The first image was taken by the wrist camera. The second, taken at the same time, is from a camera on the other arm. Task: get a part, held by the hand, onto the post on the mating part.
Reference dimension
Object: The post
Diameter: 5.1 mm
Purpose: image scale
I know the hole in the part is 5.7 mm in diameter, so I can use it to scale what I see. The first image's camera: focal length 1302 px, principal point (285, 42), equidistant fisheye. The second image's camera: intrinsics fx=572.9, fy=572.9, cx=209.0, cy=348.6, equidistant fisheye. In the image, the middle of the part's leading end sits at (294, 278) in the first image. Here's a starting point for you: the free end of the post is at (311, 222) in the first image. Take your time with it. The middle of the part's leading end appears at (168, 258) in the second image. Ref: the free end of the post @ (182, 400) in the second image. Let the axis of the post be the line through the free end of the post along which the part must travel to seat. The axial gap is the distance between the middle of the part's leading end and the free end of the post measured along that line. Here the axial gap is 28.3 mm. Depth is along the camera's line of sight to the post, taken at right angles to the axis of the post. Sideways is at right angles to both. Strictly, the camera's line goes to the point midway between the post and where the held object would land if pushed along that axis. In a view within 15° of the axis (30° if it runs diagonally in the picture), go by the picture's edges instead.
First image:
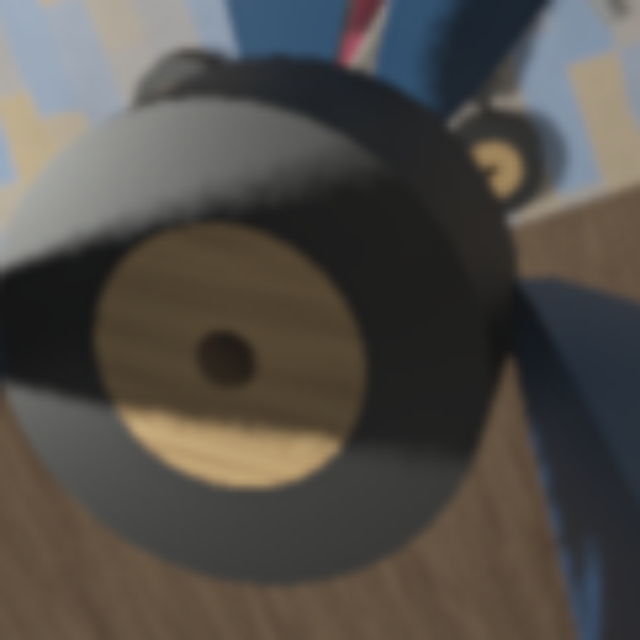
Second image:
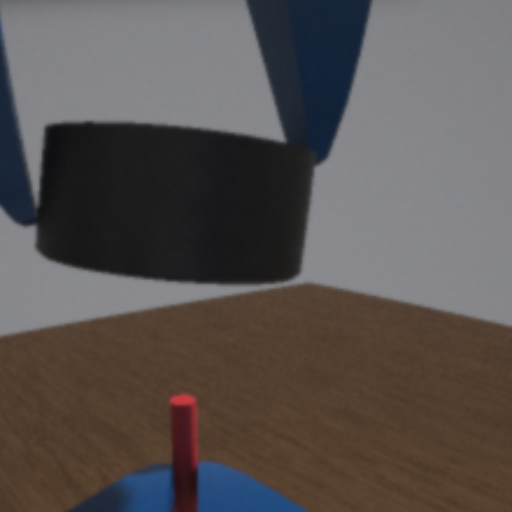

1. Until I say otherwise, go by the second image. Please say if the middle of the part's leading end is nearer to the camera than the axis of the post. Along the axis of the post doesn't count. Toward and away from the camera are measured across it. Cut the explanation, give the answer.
Yes
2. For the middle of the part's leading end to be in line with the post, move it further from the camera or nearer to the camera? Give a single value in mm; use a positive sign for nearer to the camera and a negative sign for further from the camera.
-3.5
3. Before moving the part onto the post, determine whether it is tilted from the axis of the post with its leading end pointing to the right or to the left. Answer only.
Left
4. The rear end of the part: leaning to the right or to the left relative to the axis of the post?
Right
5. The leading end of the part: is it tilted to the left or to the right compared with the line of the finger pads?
Left
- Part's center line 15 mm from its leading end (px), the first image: (247, 334)
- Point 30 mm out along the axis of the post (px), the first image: (268, 313)
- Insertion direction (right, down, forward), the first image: [0.16, -0.17, 0.97]
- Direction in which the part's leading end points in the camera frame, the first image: [0.29, -0.17, 0.94]
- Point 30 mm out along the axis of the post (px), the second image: (177, 245)
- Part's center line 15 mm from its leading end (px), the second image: (177, 173)
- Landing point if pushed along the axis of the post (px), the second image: (173, 407)
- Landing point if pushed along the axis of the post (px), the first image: (330, 198)
